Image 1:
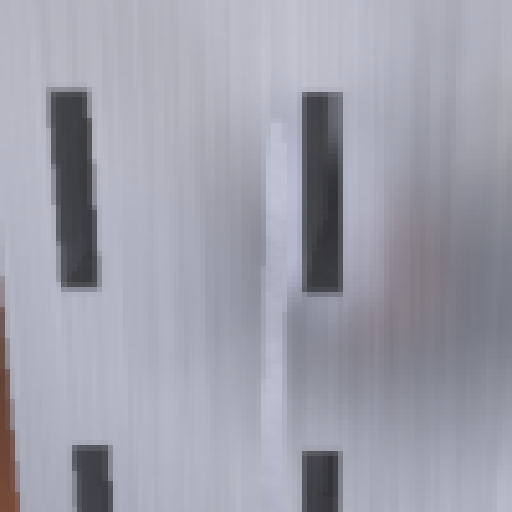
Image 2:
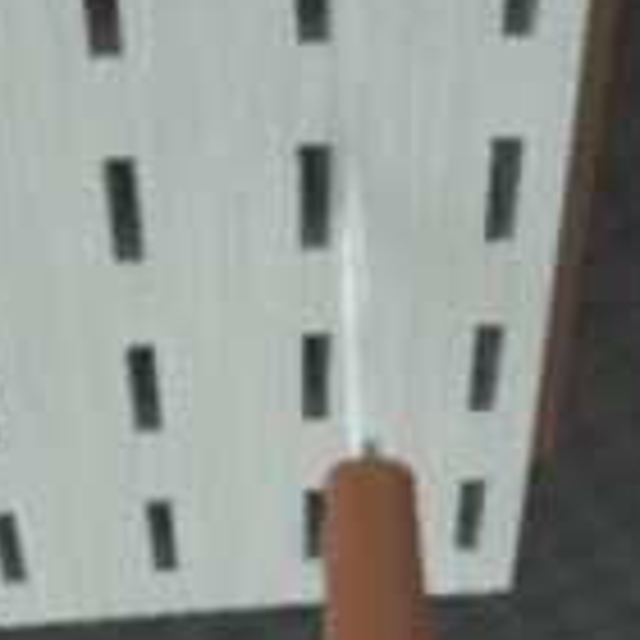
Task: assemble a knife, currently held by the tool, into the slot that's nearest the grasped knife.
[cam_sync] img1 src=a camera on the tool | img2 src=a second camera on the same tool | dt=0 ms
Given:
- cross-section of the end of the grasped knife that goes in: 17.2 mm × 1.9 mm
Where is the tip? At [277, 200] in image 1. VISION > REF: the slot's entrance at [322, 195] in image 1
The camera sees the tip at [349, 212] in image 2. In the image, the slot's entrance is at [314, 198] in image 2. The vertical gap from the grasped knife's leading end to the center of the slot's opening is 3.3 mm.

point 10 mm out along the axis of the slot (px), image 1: [316, 215]
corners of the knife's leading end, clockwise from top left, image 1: [273, 119], [282, 119], [281, 275], [272, 275]
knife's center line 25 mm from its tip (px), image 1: [275, 327]
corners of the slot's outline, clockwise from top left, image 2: [298, 145], [330, 143], [330, 248], [299, 250]
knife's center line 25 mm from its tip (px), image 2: [354, 295]
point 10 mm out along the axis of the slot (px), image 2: [321, 245]
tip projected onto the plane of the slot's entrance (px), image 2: [347, 197]
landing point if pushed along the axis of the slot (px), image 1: [279, 193]
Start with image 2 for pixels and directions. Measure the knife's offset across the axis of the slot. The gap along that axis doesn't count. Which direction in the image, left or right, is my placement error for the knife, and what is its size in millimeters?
Right, 4.5 mm
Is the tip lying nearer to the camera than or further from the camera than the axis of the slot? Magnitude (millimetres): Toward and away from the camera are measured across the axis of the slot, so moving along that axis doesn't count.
further, 0.6 mm
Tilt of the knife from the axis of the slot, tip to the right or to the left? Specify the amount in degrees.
right, 2°
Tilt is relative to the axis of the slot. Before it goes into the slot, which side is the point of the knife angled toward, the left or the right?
It's angled toward the right.
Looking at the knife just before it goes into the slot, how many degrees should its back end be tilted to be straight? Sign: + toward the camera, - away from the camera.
-16°
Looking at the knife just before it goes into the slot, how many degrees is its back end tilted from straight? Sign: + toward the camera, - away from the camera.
+16°
